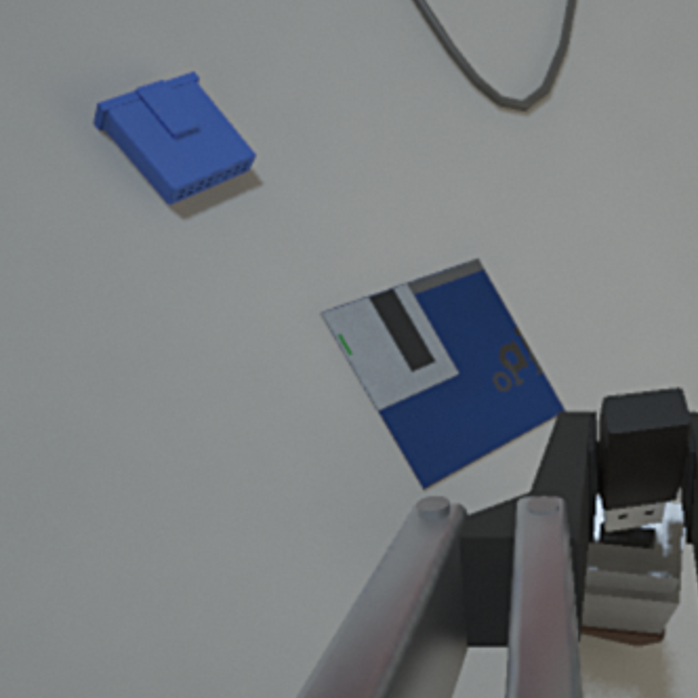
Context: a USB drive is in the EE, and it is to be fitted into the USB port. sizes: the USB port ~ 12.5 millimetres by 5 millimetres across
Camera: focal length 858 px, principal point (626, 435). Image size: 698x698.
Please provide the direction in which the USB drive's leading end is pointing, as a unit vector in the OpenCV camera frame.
[-0.06, 0.54, 0.84]
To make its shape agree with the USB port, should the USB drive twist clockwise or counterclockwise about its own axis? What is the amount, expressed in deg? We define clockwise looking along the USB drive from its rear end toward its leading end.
15° clockwise
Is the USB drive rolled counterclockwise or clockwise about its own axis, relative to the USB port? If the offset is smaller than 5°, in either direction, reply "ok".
Counterclockwise
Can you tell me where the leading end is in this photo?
(632, 517)
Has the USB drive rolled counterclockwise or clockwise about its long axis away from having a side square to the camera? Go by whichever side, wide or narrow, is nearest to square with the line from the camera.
Counterclockwise
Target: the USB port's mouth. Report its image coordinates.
(627, 535)
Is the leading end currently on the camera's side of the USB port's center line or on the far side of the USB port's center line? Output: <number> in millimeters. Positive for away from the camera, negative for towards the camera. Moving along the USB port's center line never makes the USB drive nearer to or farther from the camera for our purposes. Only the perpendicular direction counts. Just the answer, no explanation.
0.2
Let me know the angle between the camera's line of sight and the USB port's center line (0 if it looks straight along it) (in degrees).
19
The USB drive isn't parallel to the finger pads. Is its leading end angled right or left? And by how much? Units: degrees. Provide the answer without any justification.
3° left
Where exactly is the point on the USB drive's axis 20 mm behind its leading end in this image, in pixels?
(639, 468)
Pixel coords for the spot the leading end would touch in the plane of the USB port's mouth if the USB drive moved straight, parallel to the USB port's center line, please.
(627, 534)
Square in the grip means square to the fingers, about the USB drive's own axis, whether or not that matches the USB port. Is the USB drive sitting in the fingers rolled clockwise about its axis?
No
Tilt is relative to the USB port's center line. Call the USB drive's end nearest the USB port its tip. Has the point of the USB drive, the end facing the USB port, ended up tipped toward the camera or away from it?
Toward the camera
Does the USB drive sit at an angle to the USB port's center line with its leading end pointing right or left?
Right
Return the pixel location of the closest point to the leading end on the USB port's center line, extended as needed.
(632, 518)
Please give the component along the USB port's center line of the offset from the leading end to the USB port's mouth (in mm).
11.0
